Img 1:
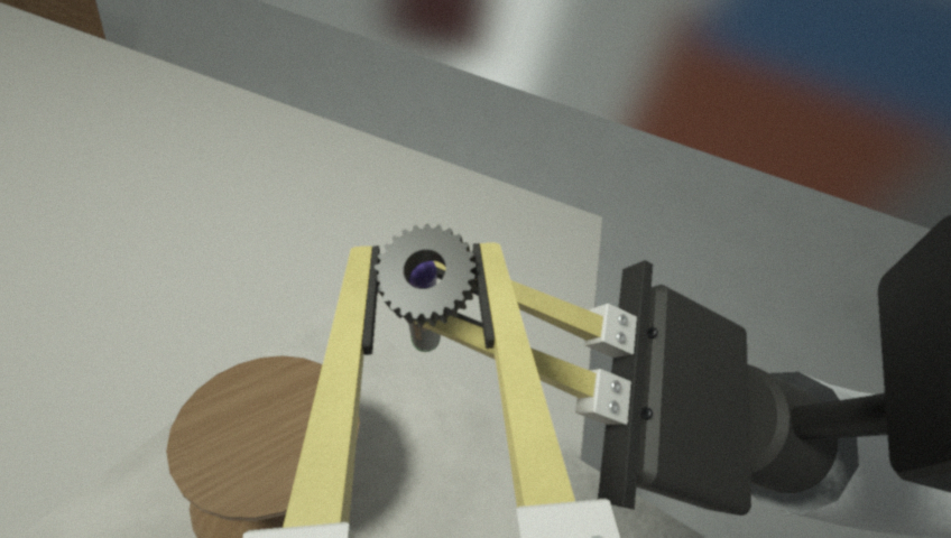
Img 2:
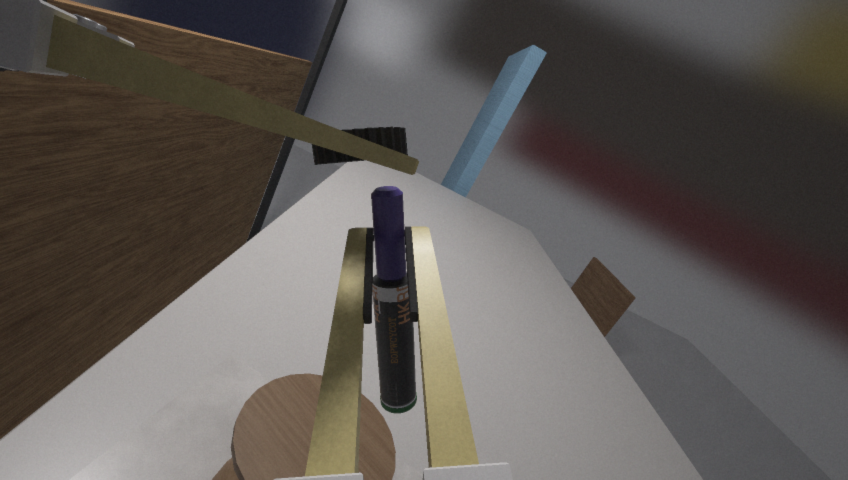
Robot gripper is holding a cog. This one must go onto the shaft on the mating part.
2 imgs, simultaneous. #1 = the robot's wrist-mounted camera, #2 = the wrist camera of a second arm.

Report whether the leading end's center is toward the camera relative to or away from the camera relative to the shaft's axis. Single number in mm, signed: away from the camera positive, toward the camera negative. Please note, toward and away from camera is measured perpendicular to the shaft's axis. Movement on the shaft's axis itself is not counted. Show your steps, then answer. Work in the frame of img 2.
Img 2: leading end at [361, 160], shaft at [386, 188]
Img 1: leading end at [429, 280], shaft at [420, 268]
Let g be the gap along the axis, d the offset away from img 2's camera, and s the offset to the right in img 2
s ≈ -7.3 mm
In img 2 it looks 8.9 mm out along the axis: 0.97 g + 0.22 d + 0.01 s = 8.9
In img 1 it looks 2.5 mm across the axis (right is positive): -0.95 d + 0.32 s = 2.5
Solving: g = 10.4 mm, d = -5.1 mm
So: -5.1

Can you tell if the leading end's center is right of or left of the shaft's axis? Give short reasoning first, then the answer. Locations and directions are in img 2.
Leading end at [361, 160], shaft at [386, 188]
Gap along the axis ≈ 10.3 mm
Pushed straight on, it lands at [364, 193]
Its miss has a component of 22.5 px left
Scale that way ≈ 3.08 px/mm
Offset = 22.5 / 3.08 = 7.3 mm
So: Left

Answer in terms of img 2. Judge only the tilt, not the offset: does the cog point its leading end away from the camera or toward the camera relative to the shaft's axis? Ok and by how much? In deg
9 deg toward

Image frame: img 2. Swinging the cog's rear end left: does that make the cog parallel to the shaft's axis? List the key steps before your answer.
Leading end at [361, 160]
10 mm back along its center line: [358, 127]
If it were straight, that would be at [359, 127]
The difference has a component of 1.5 px left
At about 3.33 px/mm, that's 1.5 / 3.33 = 0.5 mm
Its rear end leans asin(0.5 / 10) = 3° that way, so its leading end points right
So: No

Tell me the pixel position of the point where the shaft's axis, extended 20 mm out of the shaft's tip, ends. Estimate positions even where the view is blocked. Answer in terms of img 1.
[418, 240]

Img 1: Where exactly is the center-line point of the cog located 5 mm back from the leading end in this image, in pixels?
[426, 273]

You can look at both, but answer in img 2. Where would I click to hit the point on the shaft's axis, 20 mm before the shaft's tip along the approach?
[383, 126]

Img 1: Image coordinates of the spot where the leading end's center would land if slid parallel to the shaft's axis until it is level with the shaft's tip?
[430, 292]

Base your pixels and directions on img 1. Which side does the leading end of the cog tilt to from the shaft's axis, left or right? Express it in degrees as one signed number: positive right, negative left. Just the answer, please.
9
